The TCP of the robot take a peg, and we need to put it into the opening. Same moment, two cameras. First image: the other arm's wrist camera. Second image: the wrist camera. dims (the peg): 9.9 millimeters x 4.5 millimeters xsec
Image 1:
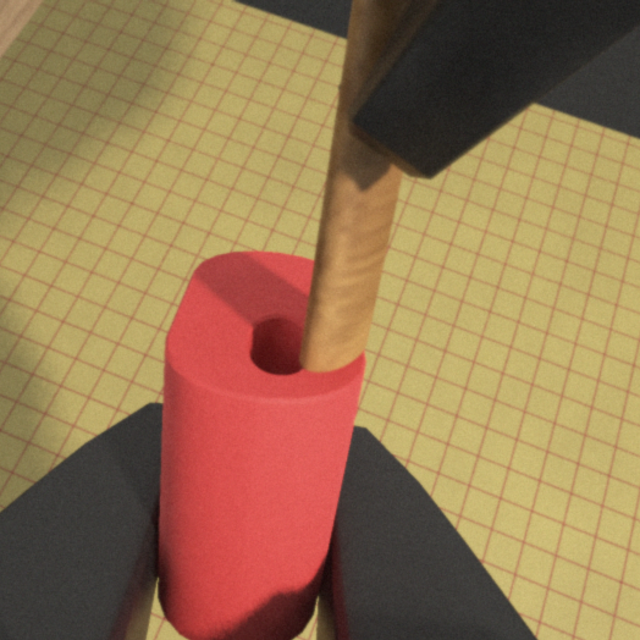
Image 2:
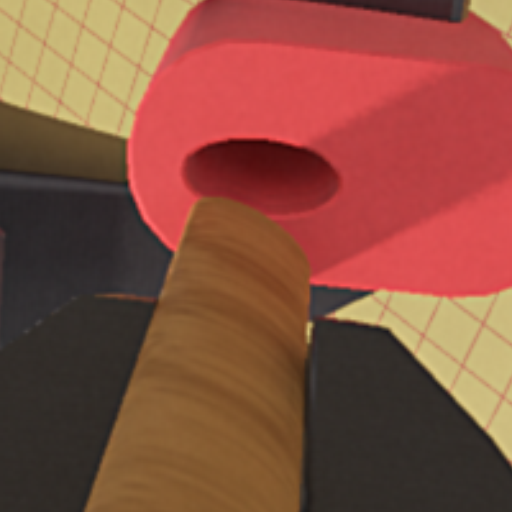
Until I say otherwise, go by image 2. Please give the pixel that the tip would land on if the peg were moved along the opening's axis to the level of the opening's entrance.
(251, 241)
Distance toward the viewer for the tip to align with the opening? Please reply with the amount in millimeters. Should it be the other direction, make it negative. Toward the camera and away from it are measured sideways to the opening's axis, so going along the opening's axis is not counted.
4.8
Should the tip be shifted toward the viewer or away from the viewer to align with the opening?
toward
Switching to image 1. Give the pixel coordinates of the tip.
(334, 347)
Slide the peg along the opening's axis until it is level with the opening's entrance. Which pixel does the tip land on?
(334, 350)
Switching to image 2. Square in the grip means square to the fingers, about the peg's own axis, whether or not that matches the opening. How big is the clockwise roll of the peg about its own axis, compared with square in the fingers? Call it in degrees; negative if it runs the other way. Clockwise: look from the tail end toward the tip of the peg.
28.1
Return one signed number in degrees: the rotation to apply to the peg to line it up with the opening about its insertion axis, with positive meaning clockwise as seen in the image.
-28.1
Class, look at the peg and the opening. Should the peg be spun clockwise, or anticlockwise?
anticlockwise
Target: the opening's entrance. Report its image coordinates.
(262, 177)
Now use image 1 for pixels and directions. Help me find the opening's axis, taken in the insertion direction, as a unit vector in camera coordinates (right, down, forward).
[-0.11, 0.86, 0.50]
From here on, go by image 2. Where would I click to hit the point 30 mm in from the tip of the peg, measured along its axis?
(215, 431)
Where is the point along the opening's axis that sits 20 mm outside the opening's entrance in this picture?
(254, 274)
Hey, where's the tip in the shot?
(250, 242)
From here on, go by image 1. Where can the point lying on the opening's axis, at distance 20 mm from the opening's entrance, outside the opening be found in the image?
(311, 96)
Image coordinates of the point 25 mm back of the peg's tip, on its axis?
(394, 21)
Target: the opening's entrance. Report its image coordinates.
(280, 342)
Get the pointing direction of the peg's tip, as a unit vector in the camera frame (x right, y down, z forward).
[-0.11, 0.85, 0.52]
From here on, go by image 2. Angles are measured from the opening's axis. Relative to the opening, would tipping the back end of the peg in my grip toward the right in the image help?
Yes
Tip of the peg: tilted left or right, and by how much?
Right by 1.7°
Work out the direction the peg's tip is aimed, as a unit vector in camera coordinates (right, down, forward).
[0.01, -0.29, 0.96]
